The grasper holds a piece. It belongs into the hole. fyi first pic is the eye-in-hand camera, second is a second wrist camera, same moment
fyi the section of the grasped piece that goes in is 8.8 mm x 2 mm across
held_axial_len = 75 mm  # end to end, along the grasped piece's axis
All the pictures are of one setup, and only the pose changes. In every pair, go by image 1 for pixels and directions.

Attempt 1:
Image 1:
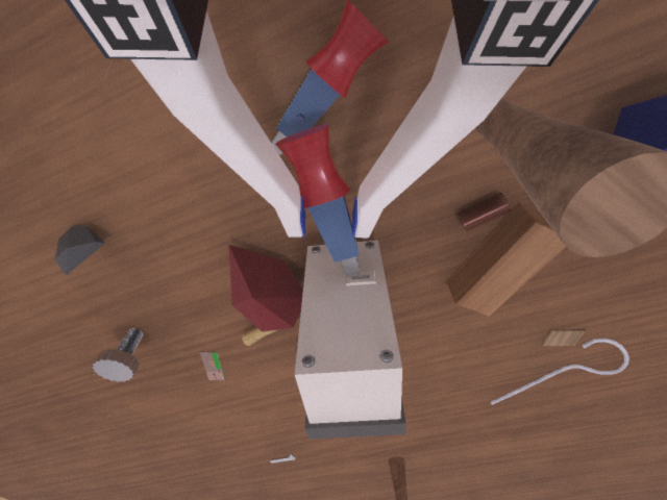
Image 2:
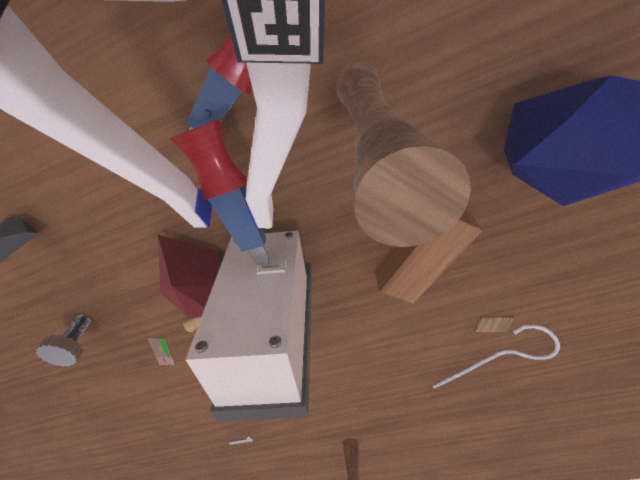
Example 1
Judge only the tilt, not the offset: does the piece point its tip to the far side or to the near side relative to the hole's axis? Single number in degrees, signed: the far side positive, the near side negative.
-7.3

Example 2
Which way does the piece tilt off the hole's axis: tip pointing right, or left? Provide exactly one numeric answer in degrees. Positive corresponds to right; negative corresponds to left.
+12.6

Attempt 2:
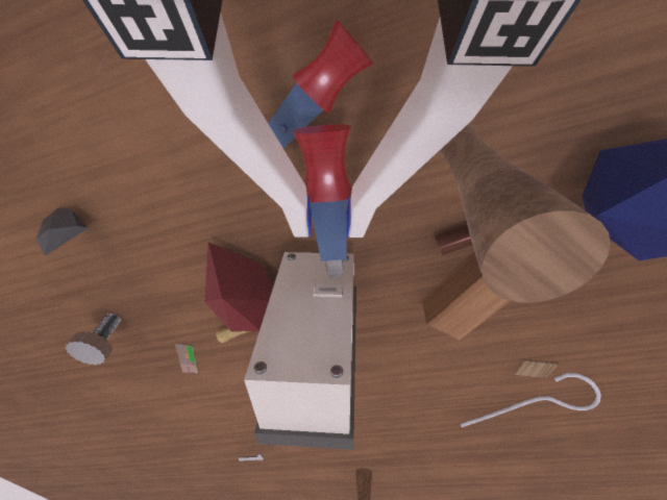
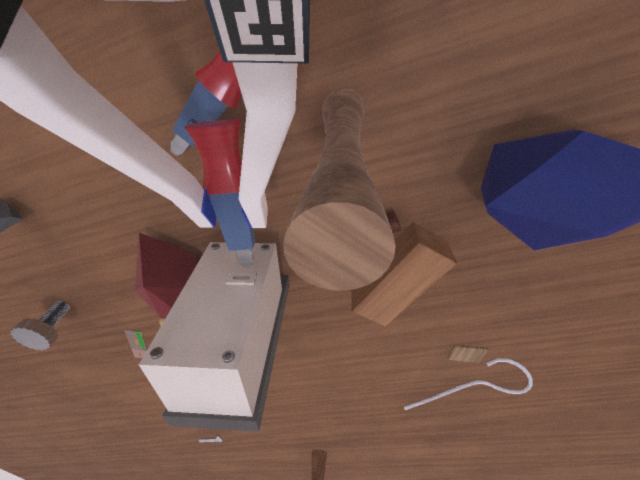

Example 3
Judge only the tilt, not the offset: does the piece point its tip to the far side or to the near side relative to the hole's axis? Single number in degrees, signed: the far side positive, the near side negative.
-6.0

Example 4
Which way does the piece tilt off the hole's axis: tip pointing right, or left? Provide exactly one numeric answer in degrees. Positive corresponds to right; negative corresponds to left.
+2.9

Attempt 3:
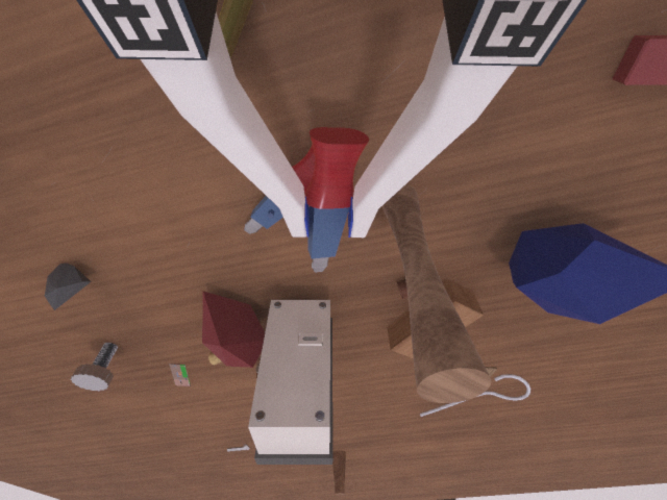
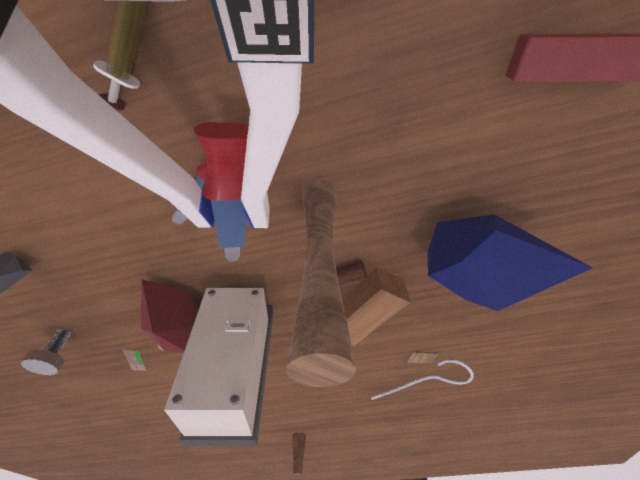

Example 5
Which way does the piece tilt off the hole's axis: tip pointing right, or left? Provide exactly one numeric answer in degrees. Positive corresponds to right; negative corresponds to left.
-7.0

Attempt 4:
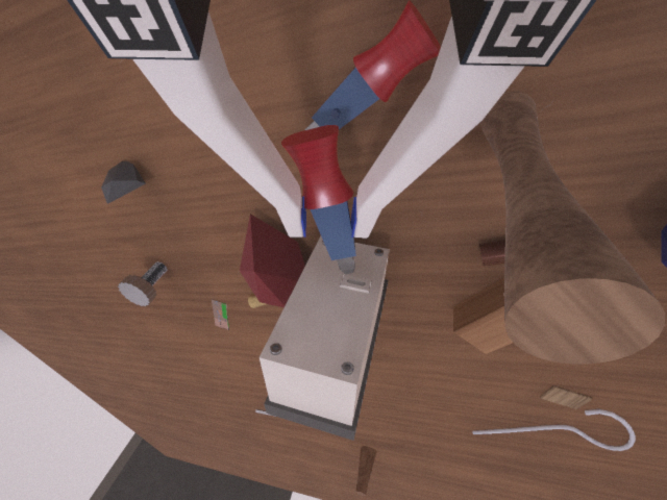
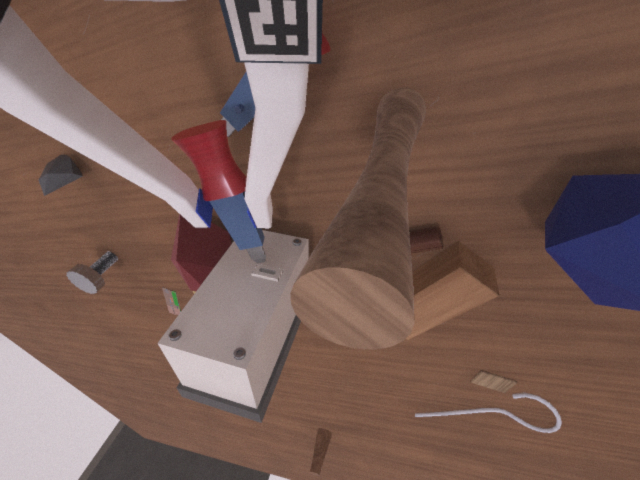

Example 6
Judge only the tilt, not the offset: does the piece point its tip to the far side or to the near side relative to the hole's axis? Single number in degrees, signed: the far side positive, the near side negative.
-2.6

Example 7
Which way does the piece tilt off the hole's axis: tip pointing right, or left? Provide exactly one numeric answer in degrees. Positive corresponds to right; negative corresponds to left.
+15.1

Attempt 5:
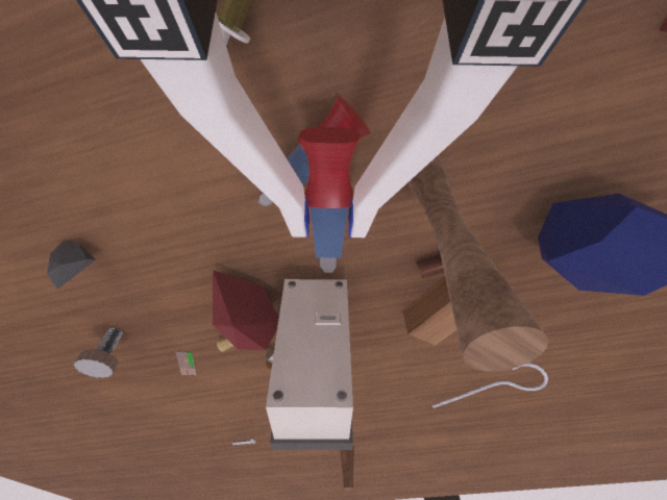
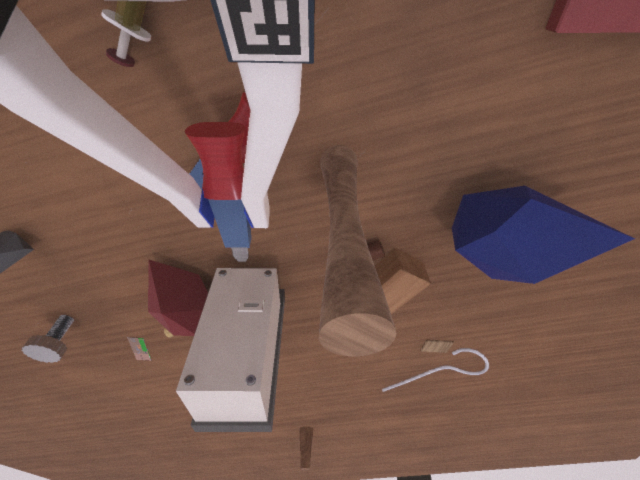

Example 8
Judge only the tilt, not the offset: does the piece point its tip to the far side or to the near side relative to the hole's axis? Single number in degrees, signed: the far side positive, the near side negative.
0.0

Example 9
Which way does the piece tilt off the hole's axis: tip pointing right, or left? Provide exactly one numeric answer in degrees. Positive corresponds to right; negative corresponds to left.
0.0
